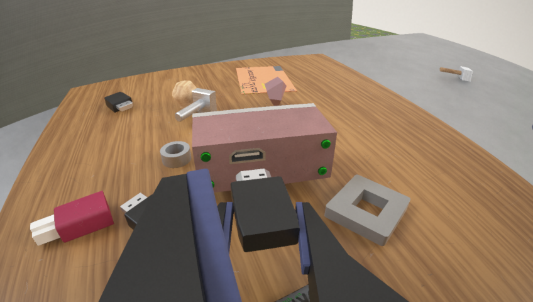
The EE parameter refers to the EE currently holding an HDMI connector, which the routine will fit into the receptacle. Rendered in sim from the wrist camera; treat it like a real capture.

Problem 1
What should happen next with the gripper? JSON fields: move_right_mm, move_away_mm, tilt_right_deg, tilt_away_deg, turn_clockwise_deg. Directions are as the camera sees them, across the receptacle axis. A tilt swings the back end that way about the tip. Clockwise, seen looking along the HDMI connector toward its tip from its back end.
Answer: {"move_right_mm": -0.1, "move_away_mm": 0.1, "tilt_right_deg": 0, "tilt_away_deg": 0, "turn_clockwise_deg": 0}
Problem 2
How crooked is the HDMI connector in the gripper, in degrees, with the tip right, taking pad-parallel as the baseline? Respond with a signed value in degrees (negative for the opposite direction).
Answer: -11
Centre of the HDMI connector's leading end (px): [252, 174]
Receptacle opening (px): [247, 155]
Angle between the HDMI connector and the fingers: 11 degrees
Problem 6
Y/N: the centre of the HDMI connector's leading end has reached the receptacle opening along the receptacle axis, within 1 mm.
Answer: No
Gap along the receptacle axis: 14 mm
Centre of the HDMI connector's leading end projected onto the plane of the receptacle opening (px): [247, 155]
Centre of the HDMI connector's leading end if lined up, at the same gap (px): [252, 174]
